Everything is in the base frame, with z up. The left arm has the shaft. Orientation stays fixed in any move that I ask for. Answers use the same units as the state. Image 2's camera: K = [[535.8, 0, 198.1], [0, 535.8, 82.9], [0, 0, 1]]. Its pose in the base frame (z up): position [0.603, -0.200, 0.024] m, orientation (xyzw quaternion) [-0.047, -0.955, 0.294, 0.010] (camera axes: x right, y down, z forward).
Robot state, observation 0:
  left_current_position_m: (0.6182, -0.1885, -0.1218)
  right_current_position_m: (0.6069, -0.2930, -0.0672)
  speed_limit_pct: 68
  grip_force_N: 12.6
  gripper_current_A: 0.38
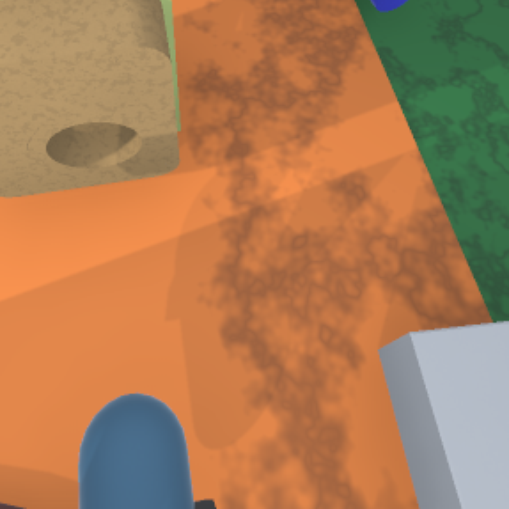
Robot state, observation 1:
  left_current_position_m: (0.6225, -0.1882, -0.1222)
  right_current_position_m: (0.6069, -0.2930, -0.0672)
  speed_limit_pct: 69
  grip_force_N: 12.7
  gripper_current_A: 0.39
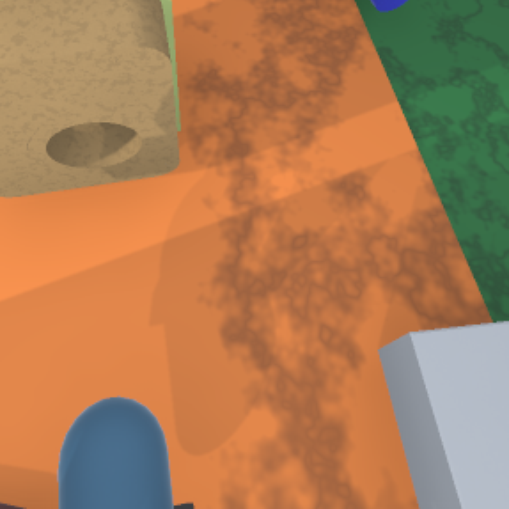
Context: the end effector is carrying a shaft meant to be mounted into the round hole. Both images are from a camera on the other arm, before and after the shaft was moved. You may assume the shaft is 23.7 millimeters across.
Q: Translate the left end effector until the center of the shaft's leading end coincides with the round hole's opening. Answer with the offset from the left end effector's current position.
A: (0.0046, -0.0663, -0.0011)
